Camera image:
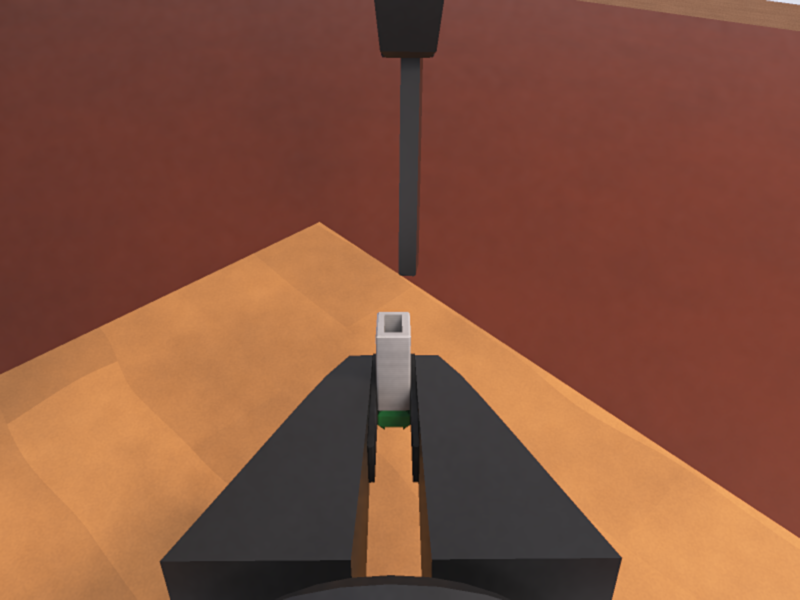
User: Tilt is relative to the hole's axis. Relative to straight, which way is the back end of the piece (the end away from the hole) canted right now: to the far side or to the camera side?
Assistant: Far side
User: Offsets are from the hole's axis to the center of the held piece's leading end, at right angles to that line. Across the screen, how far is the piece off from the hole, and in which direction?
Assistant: 3.3 mm to the right
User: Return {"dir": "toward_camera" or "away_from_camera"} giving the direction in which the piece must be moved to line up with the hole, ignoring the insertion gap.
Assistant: {"dir": "toward_camera"}
